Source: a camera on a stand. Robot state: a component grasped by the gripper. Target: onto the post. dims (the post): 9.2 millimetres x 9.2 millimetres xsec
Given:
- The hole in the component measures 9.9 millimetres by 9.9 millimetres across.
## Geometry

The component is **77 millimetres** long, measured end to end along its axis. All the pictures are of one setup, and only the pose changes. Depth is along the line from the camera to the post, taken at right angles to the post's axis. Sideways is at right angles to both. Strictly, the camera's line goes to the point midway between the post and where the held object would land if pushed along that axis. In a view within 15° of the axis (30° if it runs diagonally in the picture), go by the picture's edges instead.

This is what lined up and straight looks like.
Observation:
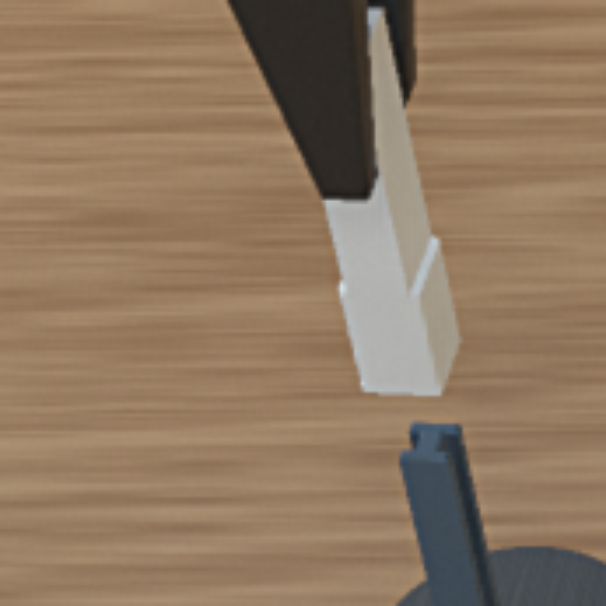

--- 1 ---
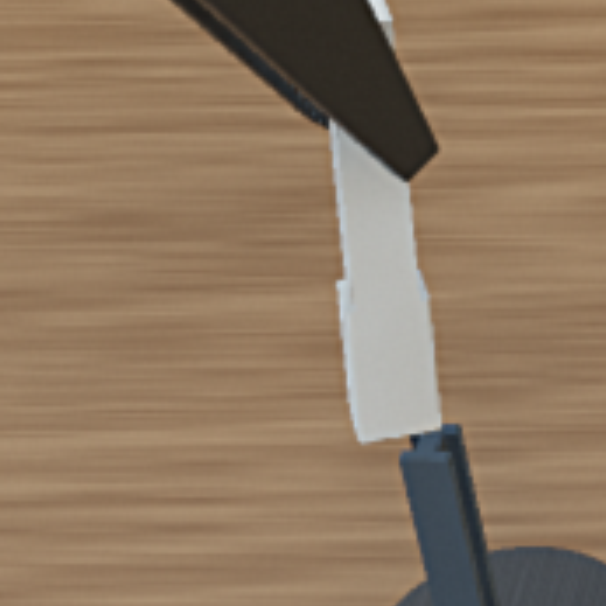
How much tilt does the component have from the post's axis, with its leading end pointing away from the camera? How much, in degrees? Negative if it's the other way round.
-19
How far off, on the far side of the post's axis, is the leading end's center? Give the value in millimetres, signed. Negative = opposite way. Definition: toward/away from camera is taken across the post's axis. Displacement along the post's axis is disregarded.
-7
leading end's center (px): (395, 419)

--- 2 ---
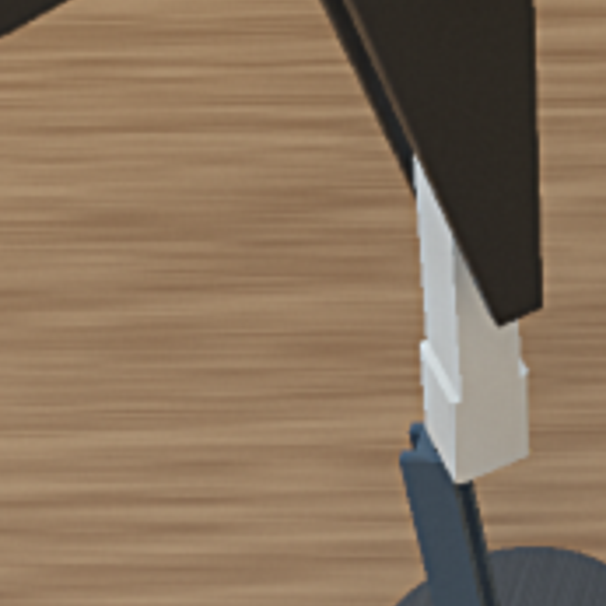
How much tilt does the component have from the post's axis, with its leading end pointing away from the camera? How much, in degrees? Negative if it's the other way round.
10
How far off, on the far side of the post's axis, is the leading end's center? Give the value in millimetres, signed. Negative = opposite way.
-7
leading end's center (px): (477, 440)

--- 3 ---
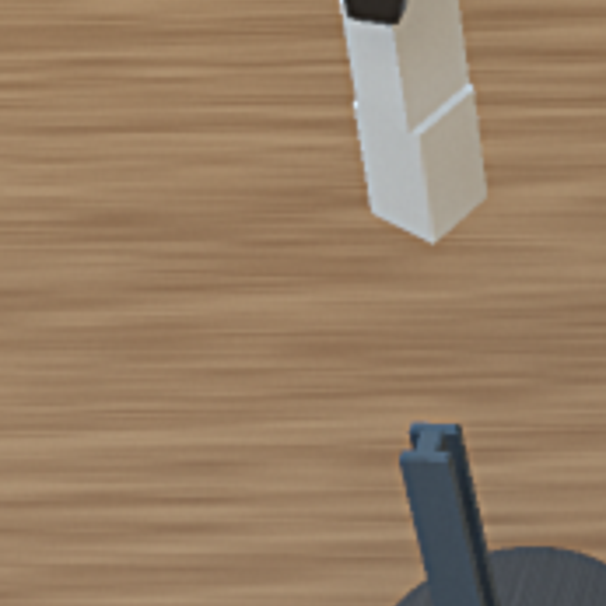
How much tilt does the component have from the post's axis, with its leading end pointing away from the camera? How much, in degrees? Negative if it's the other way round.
2
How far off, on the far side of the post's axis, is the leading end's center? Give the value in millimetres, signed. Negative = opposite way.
-3
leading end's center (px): (429, 204)

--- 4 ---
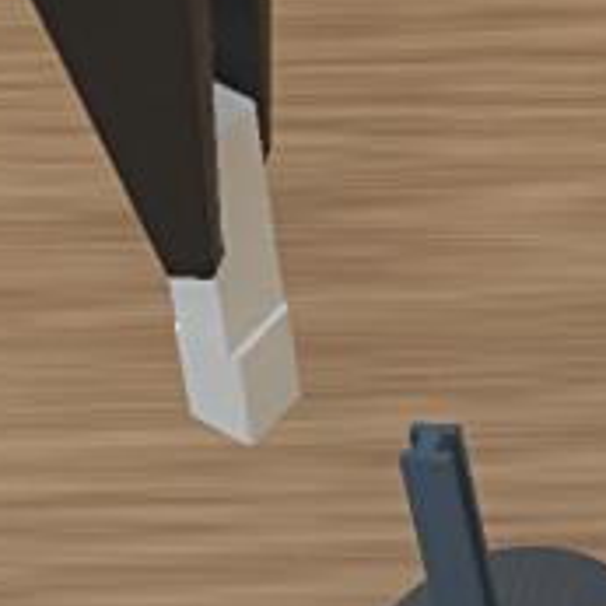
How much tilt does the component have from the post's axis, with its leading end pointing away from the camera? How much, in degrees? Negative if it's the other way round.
7
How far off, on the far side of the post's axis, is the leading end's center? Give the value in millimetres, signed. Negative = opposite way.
17
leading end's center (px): (246, 403)

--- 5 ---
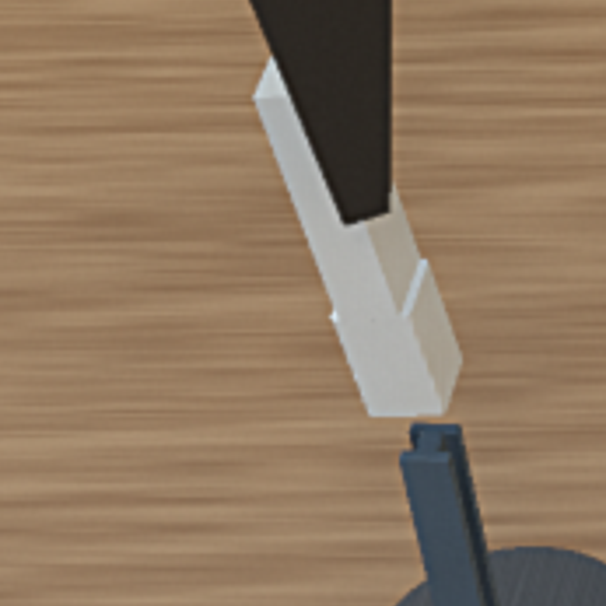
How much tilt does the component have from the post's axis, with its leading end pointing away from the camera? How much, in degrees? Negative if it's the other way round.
-2
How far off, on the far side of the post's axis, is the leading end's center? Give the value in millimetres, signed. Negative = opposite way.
3
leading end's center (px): (416, 387)

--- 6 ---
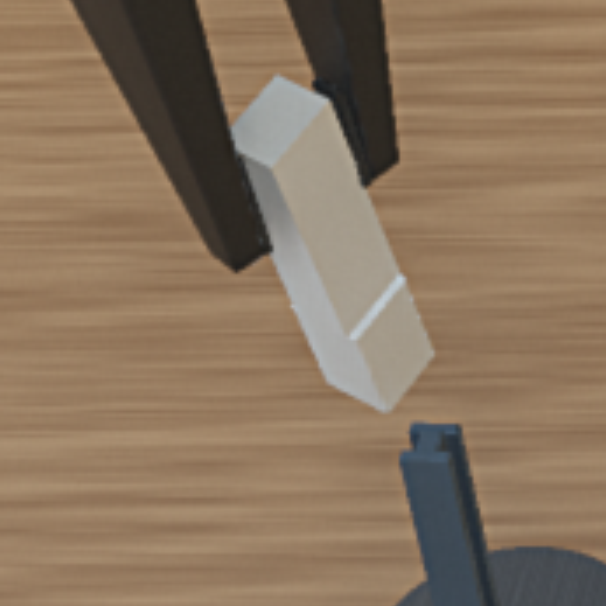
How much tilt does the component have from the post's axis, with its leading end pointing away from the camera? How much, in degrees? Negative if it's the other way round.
12
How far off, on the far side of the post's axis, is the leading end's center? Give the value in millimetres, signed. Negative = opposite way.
6
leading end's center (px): (381, 367)
